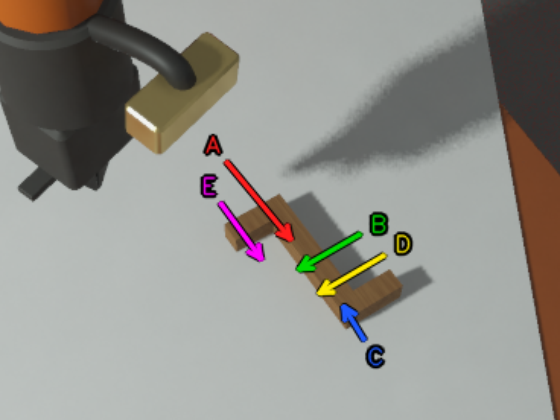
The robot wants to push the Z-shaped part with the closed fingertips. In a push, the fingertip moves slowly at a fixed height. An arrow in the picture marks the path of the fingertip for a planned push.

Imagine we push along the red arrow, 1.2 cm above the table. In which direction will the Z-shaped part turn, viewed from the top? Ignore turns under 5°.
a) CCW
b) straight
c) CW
b
